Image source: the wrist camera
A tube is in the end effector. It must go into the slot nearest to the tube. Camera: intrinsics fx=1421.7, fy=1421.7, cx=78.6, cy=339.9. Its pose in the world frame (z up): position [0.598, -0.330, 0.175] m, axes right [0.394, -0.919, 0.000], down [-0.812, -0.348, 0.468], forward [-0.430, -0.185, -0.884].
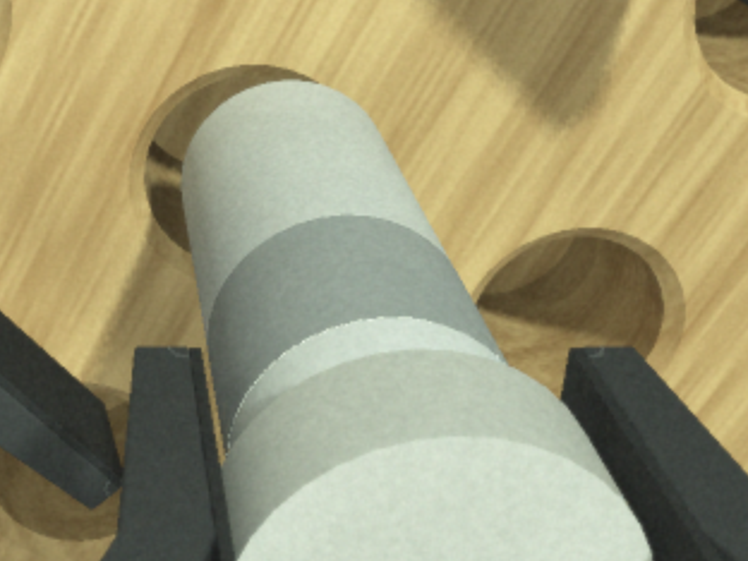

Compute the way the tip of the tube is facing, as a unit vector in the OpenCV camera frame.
[0.00, -0.47, 0.88]

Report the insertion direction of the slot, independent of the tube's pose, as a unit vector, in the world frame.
[0.00, 0.00, -1.00]

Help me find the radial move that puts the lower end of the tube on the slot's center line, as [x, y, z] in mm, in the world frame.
[-3.1, 2.8, 0.0]

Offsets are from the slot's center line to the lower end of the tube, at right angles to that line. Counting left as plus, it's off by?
-4.1 mm

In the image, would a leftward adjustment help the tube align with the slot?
Yes

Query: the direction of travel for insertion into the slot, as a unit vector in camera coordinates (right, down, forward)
[0.00, -0.47, 0.88]

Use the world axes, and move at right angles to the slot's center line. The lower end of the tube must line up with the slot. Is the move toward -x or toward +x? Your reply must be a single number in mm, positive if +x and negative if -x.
-3.1

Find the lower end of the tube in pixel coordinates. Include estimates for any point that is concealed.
(283, 177)

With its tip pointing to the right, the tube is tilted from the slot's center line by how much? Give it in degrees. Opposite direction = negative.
0

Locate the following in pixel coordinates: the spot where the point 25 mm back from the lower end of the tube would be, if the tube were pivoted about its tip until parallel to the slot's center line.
(313, 265)

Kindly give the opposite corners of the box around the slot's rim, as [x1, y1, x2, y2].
[145, 81, 349, 273]

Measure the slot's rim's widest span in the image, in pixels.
207 px

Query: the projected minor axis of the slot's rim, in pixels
189 px

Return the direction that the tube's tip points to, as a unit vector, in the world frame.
[0.00, 0.00, -1.00]

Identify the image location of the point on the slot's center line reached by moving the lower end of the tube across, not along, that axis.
(250, 190)

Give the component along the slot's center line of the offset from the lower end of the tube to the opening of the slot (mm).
3.3 mm

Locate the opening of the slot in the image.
(247, 180)

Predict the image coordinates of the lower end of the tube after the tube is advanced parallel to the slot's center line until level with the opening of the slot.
(279, 167)

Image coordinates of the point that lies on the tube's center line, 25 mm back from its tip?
(313, 265)
